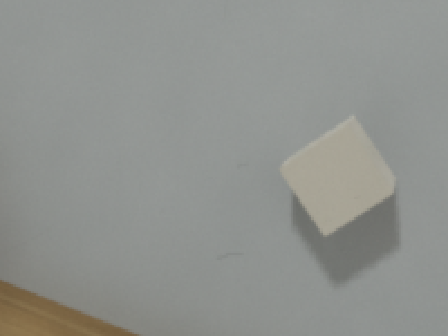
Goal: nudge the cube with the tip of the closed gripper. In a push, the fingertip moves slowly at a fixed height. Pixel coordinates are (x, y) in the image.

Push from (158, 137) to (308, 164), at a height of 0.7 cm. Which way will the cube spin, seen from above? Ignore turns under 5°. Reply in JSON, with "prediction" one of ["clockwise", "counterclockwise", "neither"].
{"prediction": "neither"}

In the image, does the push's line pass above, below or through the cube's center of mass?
Through it

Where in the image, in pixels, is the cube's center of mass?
(339, 174)
